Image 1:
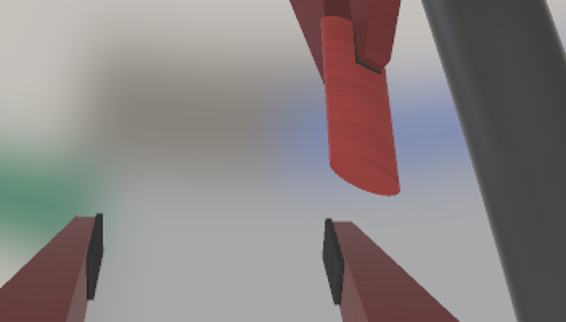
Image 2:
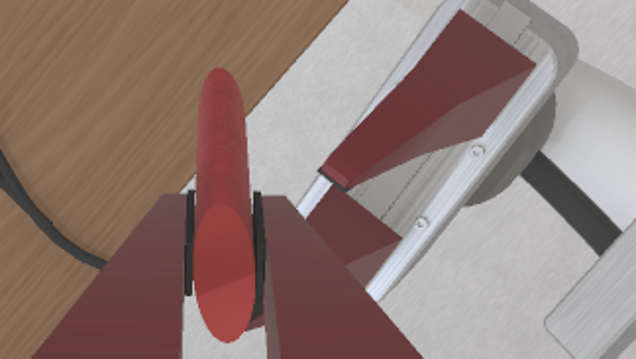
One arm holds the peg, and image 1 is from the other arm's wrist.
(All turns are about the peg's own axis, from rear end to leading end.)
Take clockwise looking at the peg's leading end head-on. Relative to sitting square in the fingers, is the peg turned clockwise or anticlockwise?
Clockwise
